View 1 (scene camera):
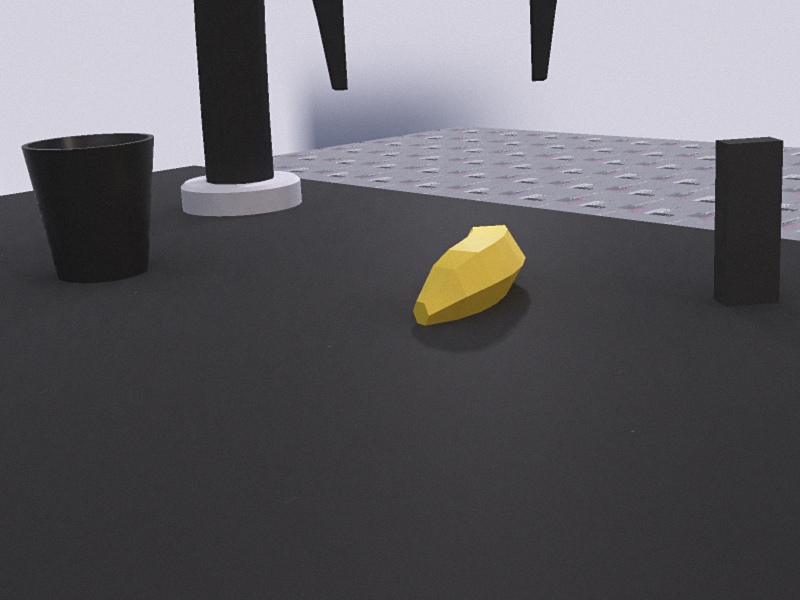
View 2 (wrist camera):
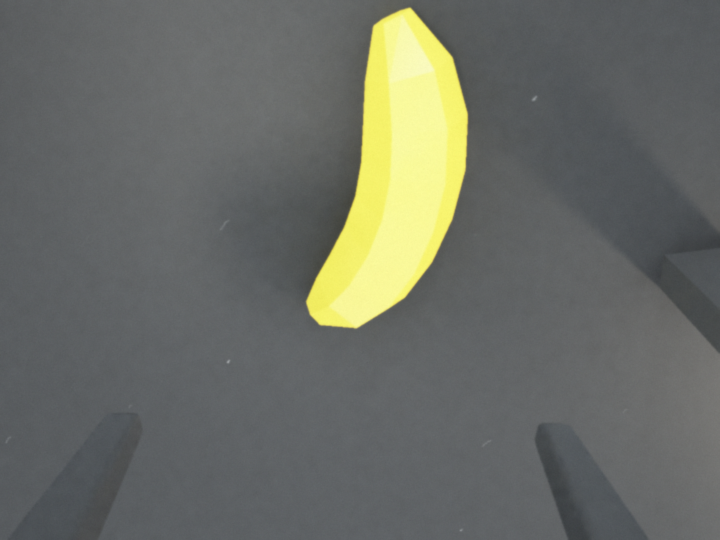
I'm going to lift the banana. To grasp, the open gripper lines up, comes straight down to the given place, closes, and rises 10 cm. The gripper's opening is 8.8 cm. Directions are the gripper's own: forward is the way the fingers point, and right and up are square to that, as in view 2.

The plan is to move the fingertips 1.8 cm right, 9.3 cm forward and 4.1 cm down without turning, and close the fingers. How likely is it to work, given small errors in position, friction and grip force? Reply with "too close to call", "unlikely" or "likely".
unlikely
